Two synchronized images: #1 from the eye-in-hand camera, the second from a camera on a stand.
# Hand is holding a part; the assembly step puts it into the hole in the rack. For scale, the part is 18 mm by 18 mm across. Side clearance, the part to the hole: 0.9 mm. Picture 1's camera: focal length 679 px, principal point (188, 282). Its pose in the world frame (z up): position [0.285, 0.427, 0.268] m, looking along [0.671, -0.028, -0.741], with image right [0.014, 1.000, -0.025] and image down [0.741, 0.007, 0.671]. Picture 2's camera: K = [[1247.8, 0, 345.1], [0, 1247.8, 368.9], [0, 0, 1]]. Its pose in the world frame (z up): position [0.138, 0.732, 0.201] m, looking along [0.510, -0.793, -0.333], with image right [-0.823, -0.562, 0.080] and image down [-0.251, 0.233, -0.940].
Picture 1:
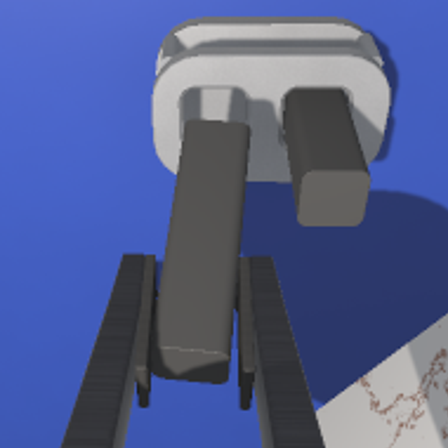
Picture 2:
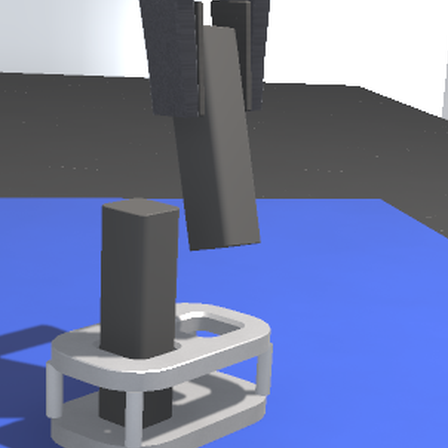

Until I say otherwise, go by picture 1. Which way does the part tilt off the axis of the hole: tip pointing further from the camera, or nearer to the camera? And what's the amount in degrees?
Nearer, 17°
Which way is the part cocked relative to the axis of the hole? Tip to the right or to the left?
Right
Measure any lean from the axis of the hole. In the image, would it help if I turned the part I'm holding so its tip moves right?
No
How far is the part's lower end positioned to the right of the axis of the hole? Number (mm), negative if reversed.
1
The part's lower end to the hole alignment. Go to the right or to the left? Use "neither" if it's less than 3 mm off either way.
neither
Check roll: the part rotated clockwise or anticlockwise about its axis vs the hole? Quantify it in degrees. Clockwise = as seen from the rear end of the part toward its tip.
Clockwise, 1°
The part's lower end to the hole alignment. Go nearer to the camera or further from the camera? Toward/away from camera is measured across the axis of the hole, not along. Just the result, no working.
Further
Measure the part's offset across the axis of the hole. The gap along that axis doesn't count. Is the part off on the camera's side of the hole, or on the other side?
the camera's side
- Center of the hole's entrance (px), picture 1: (214, 119)
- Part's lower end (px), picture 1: (217, 143)
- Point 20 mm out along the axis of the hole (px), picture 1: (214, 153)
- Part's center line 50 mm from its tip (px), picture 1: (198, 299)
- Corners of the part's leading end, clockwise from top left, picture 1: (184, 117), (251, 122), (247, 166), (185, 162)
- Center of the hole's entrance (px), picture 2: (203, 324)
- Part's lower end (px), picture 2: (225, 247)
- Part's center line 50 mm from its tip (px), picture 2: (205, 88)
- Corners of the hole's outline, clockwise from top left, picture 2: (160, 323), (200, 311), (246, 325), (207, 337)
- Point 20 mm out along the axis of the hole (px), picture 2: (206, 265)
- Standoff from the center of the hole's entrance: 28 mm
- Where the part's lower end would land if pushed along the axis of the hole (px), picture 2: (221, 330)
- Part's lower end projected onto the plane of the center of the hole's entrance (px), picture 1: (216, 96)
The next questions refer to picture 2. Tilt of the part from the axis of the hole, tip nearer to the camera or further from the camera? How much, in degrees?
Nearer, 15°
